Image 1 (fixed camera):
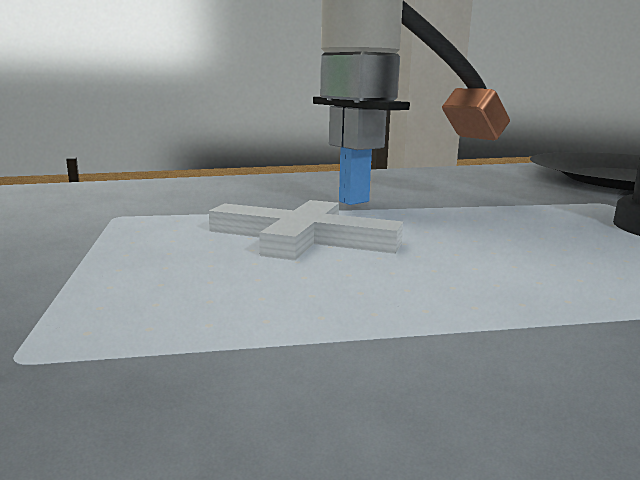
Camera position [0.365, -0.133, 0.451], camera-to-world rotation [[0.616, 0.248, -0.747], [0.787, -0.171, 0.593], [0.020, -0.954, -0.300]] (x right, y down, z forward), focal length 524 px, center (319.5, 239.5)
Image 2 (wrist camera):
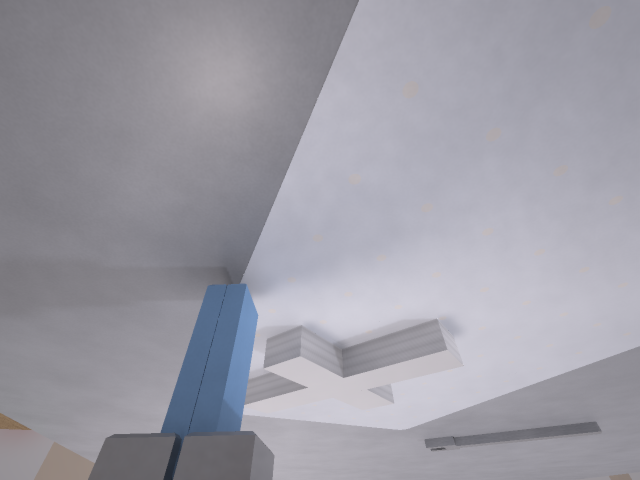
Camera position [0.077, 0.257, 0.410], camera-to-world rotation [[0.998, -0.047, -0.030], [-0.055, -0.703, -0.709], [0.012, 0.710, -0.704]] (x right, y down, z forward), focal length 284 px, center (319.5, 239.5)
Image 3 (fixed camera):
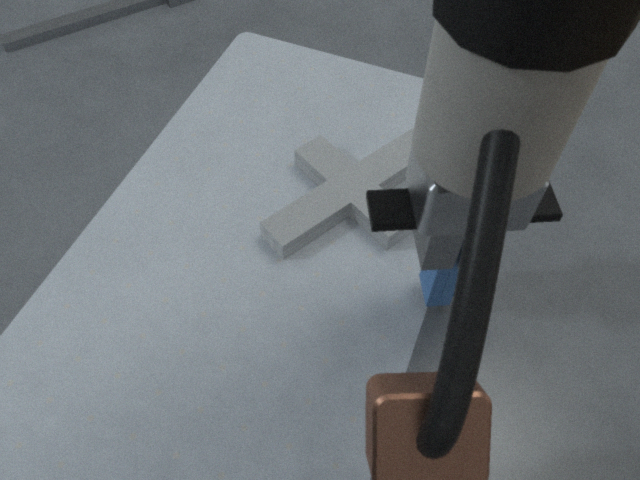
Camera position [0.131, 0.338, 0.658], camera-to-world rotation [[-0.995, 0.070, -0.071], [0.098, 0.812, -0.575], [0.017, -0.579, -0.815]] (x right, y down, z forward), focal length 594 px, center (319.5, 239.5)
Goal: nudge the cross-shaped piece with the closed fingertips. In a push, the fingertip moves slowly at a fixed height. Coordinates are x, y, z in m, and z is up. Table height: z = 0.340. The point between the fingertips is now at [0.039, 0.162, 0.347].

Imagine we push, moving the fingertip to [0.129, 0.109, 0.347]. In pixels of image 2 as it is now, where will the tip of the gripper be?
[433, 348]

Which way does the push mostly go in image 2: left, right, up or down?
right

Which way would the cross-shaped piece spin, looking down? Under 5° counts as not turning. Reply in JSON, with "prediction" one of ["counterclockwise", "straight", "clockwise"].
{"prediction": "clockwise"}
